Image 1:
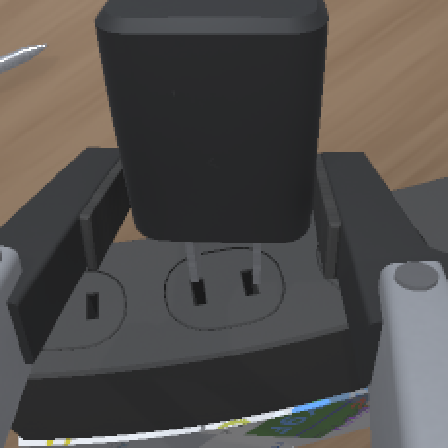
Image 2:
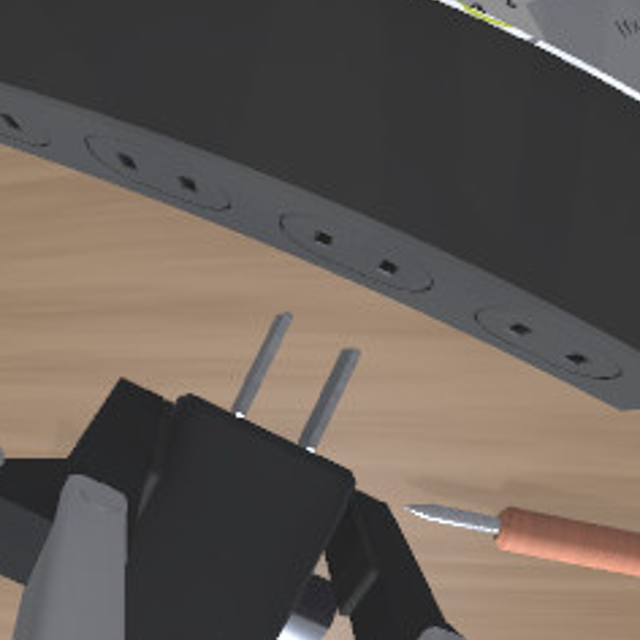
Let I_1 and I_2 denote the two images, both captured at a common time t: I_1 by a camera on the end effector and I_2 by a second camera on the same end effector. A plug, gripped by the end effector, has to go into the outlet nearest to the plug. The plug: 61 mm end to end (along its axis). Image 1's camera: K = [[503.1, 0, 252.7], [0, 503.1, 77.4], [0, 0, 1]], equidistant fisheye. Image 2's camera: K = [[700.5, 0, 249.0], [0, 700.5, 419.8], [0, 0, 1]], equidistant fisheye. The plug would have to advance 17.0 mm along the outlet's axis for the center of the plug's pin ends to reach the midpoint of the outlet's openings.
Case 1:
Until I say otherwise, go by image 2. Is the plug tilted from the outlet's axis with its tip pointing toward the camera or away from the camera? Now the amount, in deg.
0°

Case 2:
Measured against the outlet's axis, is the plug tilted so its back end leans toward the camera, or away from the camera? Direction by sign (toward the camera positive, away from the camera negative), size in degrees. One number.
0

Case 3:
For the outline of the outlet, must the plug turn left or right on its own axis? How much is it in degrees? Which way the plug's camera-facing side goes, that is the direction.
Left, 14°

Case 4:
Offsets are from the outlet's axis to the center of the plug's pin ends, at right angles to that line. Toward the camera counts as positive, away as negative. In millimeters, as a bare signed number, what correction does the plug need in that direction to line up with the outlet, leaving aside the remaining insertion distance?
-8.3

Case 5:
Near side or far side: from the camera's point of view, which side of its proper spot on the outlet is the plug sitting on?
Near side

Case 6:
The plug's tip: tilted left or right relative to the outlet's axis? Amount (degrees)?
Right, 2°
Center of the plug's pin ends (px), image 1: [226, 272]
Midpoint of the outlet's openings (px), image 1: [224, 286]
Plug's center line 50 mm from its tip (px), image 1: [214, 64]
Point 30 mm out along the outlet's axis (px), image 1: [212, 203]
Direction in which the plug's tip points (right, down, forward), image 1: [0.00, 0.85, 0.52]
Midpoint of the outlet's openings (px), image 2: [355, 253]
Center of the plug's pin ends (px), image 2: [319, 332]
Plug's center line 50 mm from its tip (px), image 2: [187, 604]
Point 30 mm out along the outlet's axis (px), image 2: [288, 407]
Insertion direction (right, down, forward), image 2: [0.40, -0.92, 0.00]
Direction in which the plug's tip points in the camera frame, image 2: [0.44, -0.90, 0.00]
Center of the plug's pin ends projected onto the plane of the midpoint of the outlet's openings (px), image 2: [359, 240]
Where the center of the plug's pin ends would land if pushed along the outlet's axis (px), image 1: [232, 314]
